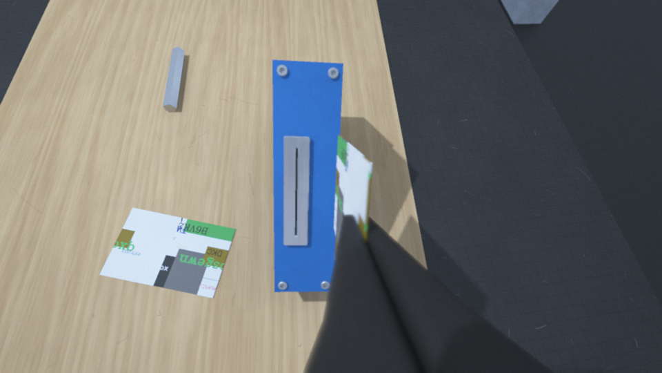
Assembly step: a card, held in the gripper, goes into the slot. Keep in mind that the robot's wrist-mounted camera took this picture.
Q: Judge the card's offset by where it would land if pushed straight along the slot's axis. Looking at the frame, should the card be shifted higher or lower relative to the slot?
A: Lower
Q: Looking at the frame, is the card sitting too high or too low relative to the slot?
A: Too high
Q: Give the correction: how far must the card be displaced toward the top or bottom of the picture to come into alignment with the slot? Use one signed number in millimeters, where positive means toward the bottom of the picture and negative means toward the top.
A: +9 mm
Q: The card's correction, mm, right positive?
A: -23 mm
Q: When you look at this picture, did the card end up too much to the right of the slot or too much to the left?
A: right
